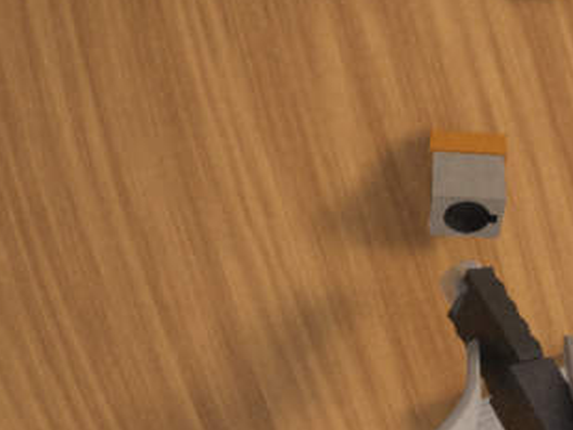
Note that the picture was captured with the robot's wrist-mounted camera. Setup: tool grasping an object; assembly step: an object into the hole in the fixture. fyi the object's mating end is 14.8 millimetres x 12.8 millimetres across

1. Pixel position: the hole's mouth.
(466, 217)
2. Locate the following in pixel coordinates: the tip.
(460, 276)
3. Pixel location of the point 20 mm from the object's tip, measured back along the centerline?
(492, 332)
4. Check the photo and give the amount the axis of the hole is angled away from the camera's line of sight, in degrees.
46.7°
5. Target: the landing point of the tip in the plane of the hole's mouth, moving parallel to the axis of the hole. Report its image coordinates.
(459, 229)
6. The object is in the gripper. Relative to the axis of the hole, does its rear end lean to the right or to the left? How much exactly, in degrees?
Right, 23.9°
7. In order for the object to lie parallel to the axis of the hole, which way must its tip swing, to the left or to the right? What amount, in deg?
Right, 23.9°
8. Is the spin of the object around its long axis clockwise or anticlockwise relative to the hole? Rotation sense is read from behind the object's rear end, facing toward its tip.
Clockwise
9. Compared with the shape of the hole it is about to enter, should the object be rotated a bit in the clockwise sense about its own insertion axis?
No
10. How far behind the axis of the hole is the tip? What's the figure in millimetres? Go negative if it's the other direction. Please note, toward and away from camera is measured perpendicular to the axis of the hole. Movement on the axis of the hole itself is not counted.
5.0
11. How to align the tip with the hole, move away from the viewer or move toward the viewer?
Toward
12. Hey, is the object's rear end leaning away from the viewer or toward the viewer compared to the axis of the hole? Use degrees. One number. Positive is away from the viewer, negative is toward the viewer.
0.8
